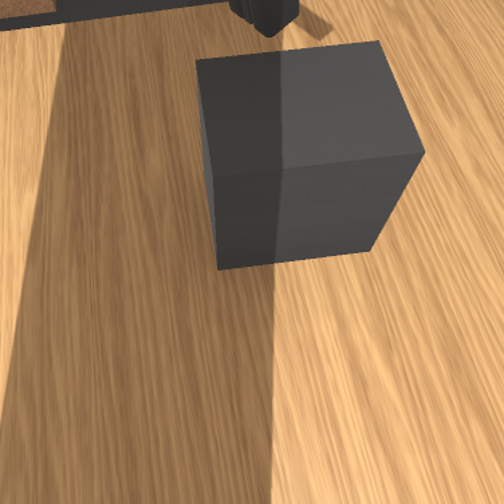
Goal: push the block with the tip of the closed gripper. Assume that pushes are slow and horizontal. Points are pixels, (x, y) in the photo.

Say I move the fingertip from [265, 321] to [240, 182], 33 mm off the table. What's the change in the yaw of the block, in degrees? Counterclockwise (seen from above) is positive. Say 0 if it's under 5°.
-36
